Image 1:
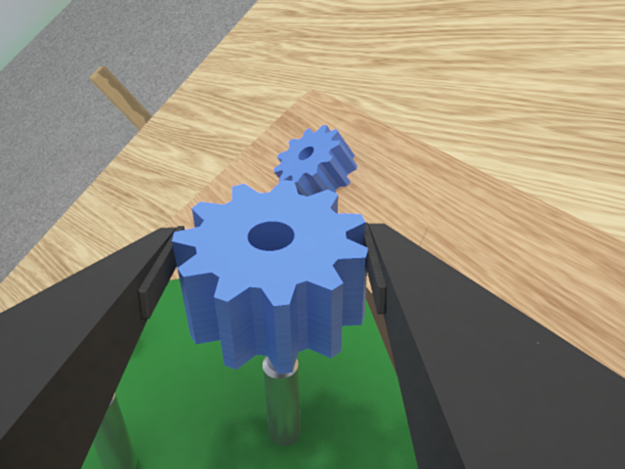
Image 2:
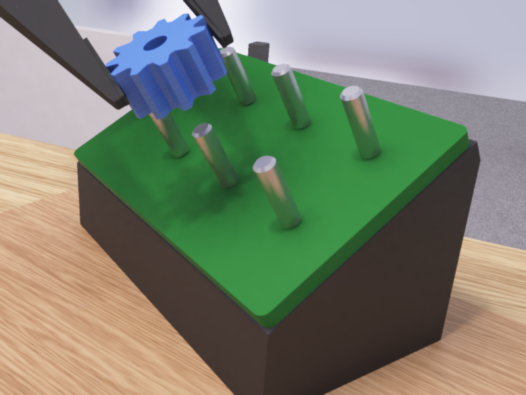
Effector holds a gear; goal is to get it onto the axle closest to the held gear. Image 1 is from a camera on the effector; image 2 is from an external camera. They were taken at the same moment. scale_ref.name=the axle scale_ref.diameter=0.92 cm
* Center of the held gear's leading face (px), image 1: (275, 302)
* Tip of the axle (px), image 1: (280, 361)
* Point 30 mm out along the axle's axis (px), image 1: (274, 275)
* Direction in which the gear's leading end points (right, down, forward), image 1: [0.01, 0.77, 0.63]
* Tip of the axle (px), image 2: (200, 128)
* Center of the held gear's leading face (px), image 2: (178, 86)
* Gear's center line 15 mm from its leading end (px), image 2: (161, 54)
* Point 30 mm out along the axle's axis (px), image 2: (168, 68)
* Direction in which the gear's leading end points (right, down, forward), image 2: [0.36, 0.70, 0.61]
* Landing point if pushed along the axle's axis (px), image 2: (200, 127)
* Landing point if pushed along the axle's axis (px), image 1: (279, 361)

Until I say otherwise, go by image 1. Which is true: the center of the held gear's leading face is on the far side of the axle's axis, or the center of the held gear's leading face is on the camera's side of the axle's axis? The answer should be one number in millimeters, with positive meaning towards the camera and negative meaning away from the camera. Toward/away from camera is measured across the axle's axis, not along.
0
